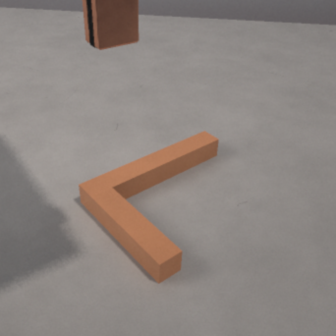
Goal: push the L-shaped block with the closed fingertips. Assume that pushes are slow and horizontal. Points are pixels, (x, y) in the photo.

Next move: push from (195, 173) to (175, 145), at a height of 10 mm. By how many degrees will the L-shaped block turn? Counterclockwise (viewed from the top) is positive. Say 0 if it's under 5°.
19
